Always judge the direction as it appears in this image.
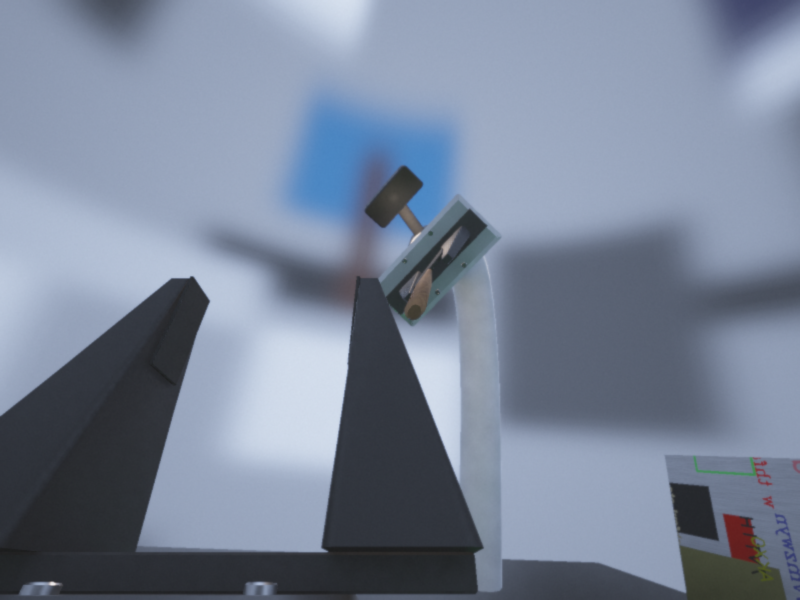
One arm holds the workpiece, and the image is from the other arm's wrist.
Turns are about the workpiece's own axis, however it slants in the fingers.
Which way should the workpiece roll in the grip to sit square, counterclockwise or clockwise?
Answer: clockwise
